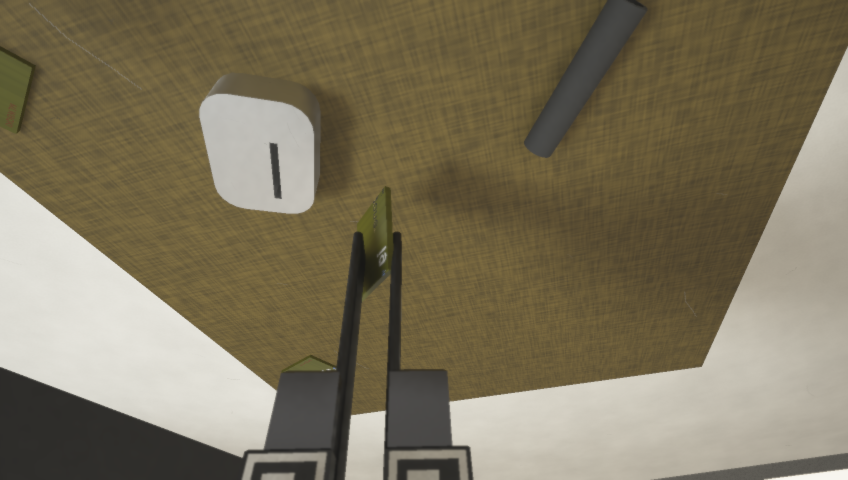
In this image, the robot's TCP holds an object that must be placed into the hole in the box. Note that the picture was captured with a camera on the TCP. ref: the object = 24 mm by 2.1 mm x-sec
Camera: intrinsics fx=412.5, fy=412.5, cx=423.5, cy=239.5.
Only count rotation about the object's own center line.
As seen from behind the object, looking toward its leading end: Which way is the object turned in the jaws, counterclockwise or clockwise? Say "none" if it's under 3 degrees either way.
clockwise
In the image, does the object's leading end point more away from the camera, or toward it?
away
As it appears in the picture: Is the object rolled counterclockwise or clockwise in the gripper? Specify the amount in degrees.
29 degrees clockwise
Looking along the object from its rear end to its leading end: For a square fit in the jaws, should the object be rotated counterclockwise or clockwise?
counterclockwise
